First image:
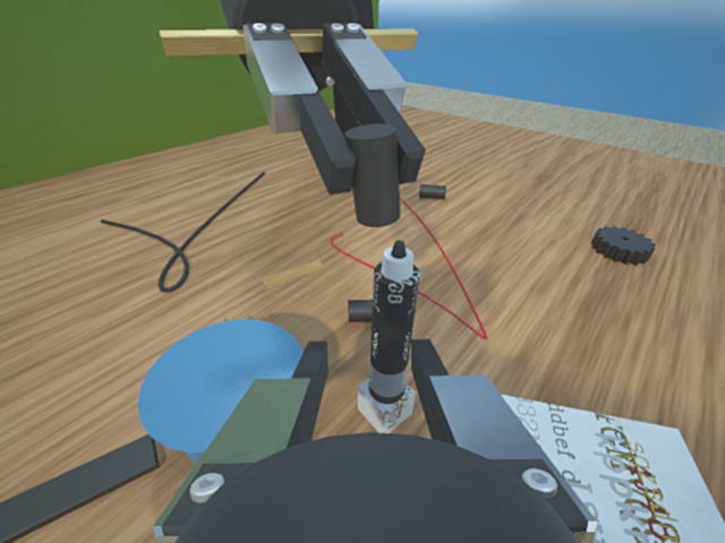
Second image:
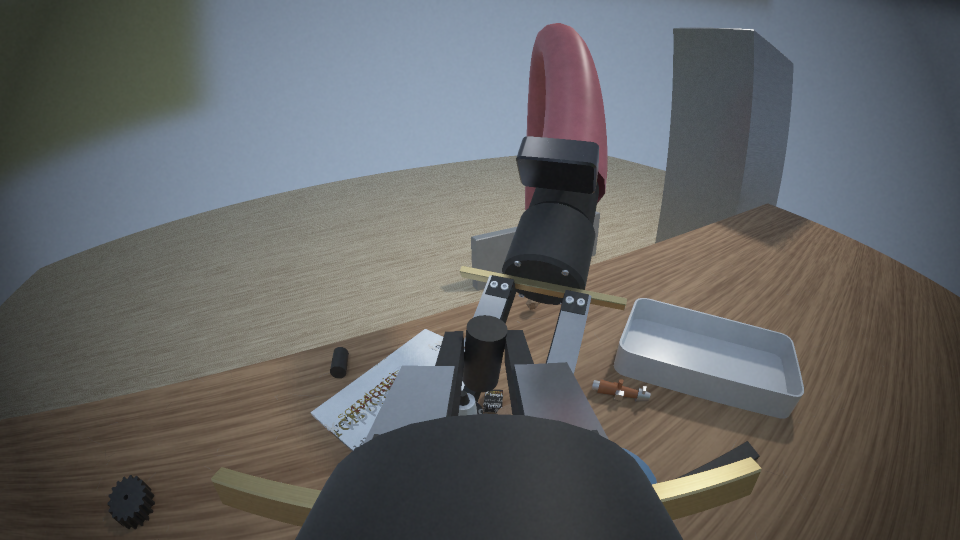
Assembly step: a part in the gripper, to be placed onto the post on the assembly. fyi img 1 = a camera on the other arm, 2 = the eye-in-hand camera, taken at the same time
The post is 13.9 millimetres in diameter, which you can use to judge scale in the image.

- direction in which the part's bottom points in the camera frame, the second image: [-0.09, 0.87, 0.49]

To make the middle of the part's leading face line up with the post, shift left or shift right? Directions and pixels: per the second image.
left

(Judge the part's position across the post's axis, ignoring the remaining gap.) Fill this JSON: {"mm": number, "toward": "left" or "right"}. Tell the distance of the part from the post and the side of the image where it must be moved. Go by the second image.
{"mm": 9, "toward": "left"}
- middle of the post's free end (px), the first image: [399, 242]

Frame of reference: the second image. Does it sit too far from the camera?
No.

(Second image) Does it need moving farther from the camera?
Yes.
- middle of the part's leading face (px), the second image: [480, 379]
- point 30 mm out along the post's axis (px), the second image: [459, 349]
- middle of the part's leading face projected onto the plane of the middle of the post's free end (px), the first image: [377, 243]
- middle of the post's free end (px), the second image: [462, 393]
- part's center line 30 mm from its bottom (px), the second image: [486, 332]
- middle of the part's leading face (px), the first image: [378, 216]

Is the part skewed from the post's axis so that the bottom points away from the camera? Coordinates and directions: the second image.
yes
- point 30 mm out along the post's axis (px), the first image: [405, 173]
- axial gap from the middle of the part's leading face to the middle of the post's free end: 0.013 m
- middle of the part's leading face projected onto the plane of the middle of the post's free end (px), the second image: [480, 396]
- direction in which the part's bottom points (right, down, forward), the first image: [0.11, 0.80, 0.59]

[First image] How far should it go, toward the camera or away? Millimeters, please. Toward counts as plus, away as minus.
-2 mm
